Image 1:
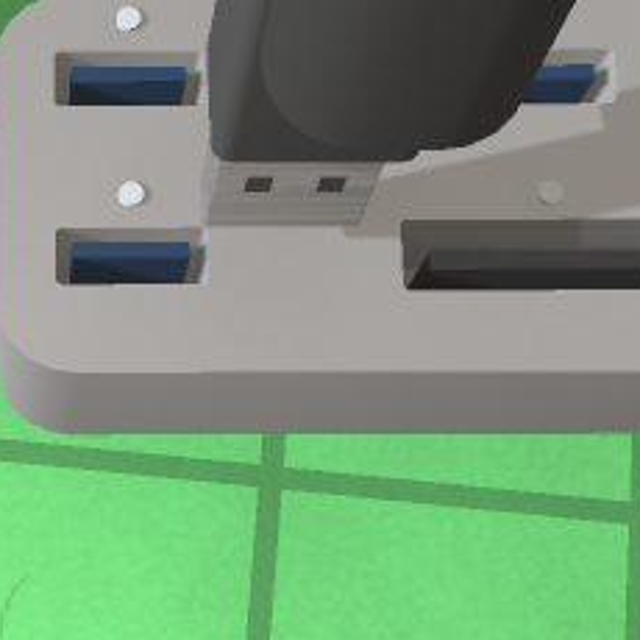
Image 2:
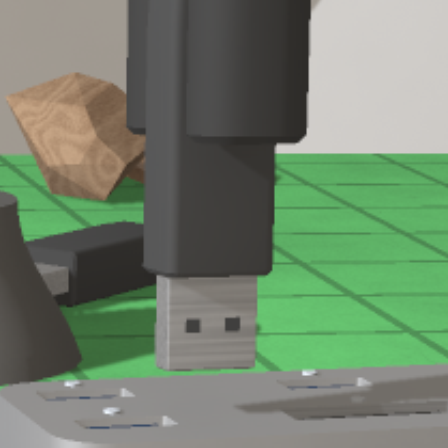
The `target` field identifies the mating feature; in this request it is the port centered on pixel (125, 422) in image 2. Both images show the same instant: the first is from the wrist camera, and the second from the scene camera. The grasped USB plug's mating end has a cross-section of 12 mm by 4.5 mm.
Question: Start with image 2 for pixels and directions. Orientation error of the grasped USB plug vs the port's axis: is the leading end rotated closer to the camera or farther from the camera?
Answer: Closer
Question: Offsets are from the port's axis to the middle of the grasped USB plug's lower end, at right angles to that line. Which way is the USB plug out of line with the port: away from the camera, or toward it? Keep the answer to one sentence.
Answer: It is out of line away from the camera.
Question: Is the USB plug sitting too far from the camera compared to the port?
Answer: Yes
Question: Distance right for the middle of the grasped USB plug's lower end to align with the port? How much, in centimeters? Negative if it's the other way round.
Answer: -1.0
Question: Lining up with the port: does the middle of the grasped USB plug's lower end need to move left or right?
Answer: Left
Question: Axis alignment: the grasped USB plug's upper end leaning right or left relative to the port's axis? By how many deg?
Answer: 1° left
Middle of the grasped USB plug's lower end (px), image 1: [279, 202]
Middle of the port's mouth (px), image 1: [131, 255]
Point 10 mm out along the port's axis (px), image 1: [142, 194]
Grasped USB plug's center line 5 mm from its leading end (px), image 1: [291, 163]
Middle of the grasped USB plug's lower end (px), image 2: [205, 367]
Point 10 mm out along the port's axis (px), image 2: [128, 344]
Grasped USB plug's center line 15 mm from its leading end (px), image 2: [207, 249]
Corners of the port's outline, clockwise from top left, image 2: [72, 420], [165, 415], [179, 424], [85, 429]
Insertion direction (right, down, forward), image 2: [-0.02, 0.96, 0.28]
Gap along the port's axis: 0.6 cm
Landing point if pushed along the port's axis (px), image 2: [202, 415]
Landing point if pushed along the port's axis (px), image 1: [265, 240]
